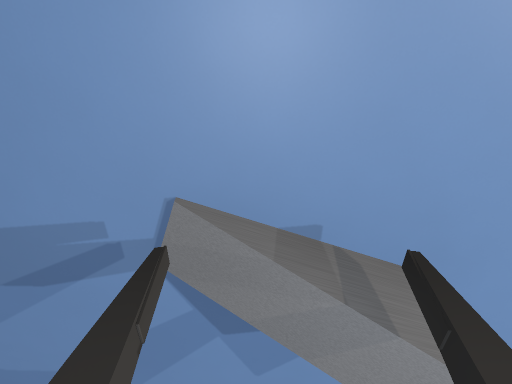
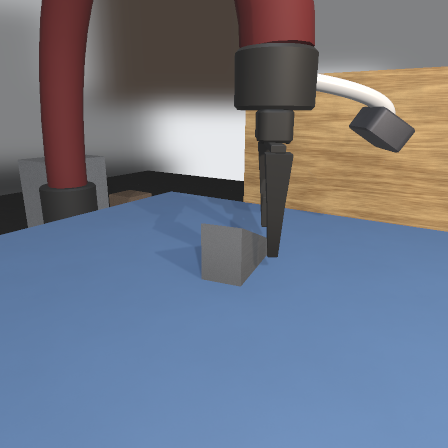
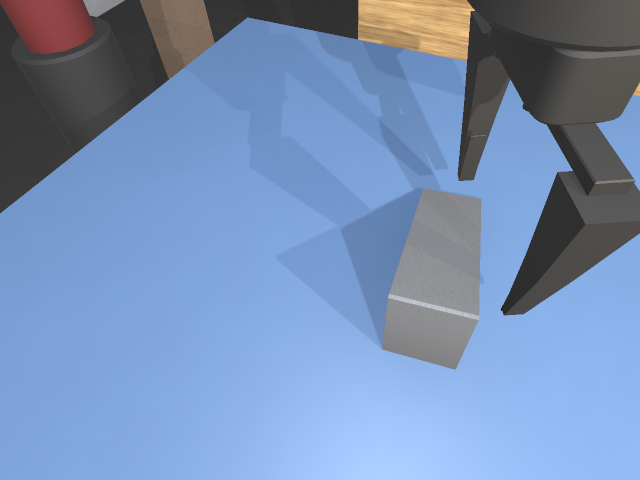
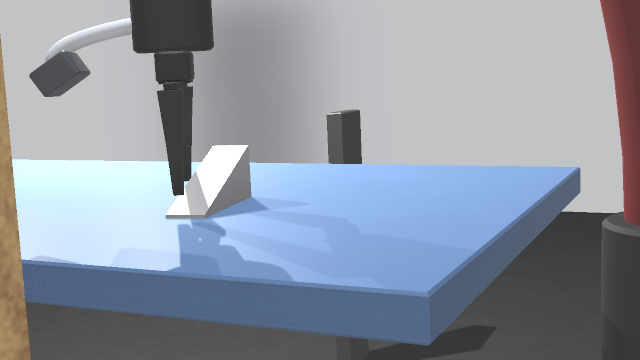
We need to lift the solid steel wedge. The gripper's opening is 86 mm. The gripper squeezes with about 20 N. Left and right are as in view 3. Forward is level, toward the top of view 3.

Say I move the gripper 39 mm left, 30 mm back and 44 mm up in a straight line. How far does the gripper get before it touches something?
About 33 mm
